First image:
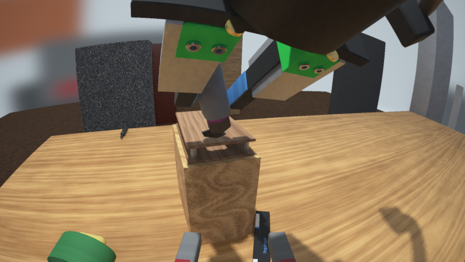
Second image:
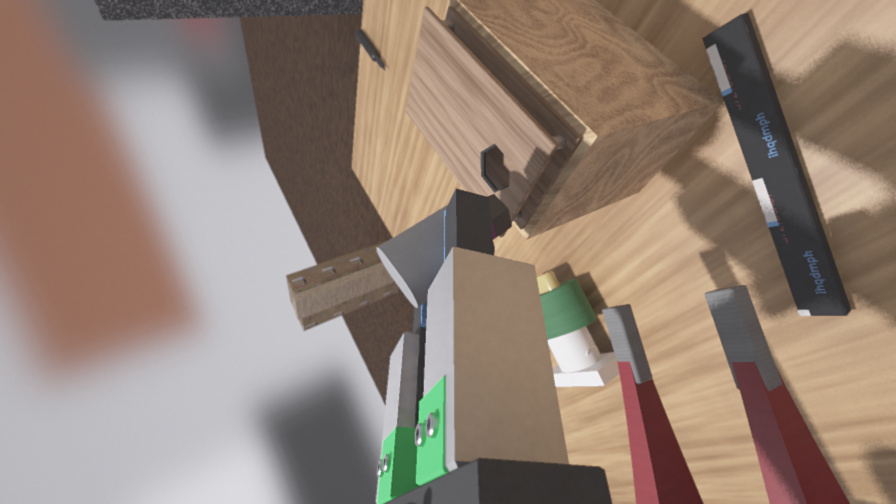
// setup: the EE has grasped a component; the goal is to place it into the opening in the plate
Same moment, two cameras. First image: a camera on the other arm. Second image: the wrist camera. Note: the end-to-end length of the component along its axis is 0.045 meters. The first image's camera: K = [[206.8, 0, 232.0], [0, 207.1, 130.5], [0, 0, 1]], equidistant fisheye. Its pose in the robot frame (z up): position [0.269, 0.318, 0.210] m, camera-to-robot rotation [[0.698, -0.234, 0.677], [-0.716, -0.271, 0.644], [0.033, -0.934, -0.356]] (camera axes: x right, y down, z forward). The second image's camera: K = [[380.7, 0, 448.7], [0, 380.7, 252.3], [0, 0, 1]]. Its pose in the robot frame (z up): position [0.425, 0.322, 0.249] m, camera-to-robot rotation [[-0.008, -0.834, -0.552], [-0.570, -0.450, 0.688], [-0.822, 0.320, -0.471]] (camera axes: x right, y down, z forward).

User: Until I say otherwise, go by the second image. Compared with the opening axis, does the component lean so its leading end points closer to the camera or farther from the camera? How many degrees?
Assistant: closer, 10 degrees
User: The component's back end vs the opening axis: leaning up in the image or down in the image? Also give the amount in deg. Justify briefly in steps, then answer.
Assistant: Leading end at (498, 211)
30 mm back along its center line: (433, 253)
If it were straight, that would be at (430, 235)
The difference has a component of 19.6 px down in the image
At about 2.91 px/mm, that's 19.6 / 2.91 = 6.7 mm
Its back end leans asin(6.7 / 30) = 13° that way, so its leading end points up in the image
Final answer: down, 13 degrees
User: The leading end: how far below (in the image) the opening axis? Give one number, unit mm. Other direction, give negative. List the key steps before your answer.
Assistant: Leading end at (498, 211), opening at (494, 168)
Gap along the axis ≈ 11.3 mm
Pushed straight in, it lands at (521, 203)
Its miss has a component of 41.0 px down in the image
Scale that way ≈ 2.55 px/mm
Offset = 41.0 / 2.55 = 16.1 mm
Final answer: 16.1
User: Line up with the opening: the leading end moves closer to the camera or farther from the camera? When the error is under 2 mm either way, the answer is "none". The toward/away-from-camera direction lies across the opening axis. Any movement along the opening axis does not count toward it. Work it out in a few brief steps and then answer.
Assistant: The second image: leading end at (498, 211), opening at (494, 168)
The first image: leading end at (219, 127), opening at (213, 133)
Let g be the gap along the axis, d the offset away from the second image's camera, and s the offset downward in the second image
s ≈ 16.0 mm
In the second image it looks 2.2 mm out along the axis: 0.78 g + 0.62 d - 0.04 s = 2.2
In the first image it looks 4.1 mm across the axis (right is positive): -0.95 d - 0.31 s = 4.1
Solving: g = 11.2 mm, d = -9.5 mm
Final answer: farther
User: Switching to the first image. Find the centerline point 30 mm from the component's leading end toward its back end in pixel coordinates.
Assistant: (209, 86)
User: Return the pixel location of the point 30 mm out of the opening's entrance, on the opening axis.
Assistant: (213, 95)
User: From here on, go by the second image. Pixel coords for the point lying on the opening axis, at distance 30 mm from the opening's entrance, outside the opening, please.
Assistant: (431, 186)
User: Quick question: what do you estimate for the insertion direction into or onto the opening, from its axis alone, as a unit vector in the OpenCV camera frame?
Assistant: [0.82, -0.32, 0.47]
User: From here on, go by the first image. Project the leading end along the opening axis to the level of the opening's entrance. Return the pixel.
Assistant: (219, 142)
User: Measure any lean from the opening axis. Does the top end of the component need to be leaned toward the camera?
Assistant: No
